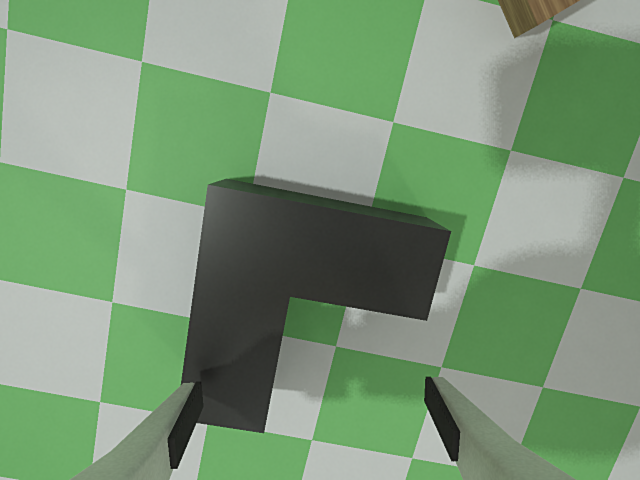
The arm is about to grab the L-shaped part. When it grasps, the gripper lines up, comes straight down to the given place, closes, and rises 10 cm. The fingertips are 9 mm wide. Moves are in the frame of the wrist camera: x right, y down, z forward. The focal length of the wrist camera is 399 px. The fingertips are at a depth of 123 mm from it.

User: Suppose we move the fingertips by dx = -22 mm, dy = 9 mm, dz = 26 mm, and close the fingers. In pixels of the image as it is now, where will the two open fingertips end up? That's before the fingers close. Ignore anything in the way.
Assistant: (165, 391) and (347, 386)

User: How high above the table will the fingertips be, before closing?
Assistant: 8 mm

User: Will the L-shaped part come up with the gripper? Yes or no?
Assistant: Yes

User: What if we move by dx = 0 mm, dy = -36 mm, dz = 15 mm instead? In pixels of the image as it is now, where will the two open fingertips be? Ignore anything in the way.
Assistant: (216, 272) and (412, 269)

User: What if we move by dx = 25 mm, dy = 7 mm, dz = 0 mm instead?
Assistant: (284, 416) and (505, 411)

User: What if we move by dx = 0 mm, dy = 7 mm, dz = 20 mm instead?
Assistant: (219, 393) and (409, 388)
